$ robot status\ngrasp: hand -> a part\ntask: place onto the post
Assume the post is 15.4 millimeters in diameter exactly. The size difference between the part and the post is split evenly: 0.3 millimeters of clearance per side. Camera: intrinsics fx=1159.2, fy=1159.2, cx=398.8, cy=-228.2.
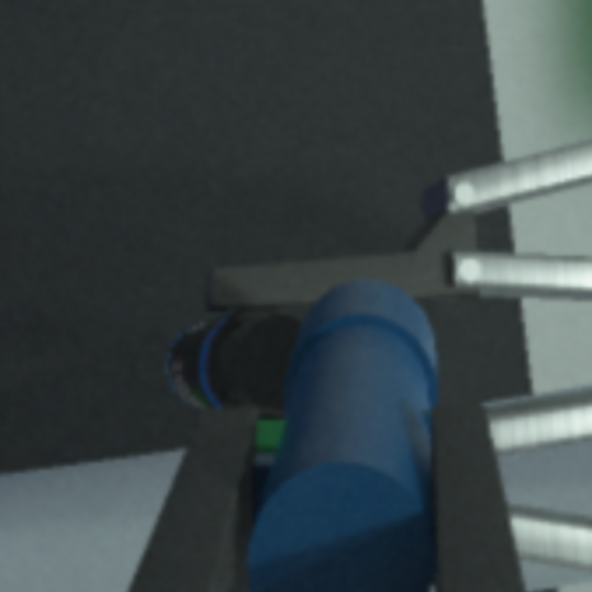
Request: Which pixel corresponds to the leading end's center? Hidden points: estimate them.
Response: (365, 352)
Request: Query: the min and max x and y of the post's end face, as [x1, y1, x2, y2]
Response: [236, 315, 320, 409]
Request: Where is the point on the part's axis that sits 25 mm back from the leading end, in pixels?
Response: (359, 403)
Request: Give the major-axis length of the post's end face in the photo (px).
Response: 95
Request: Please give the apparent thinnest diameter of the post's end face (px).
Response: 83
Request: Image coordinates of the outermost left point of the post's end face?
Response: (236, 361)
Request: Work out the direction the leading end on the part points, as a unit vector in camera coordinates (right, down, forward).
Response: [0.01, 0.18, 0.98]
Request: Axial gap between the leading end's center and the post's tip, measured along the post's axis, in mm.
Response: Can't tell exactly when looking along the axis: about 0 to 21 mm. A side view would help.
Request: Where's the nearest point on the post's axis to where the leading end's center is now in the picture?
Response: (289, 361)
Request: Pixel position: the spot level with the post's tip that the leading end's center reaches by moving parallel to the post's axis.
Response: (351, 353)
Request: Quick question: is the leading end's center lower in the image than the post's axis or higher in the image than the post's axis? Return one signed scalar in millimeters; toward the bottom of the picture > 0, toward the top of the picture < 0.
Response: -1
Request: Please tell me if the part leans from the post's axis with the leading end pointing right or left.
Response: Right
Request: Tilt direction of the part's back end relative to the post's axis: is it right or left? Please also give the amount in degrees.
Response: 14° left
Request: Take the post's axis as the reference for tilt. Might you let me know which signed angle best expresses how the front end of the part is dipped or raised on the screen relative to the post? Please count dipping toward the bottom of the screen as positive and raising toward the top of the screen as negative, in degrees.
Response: -17°
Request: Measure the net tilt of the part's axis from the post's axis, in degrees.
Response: 22
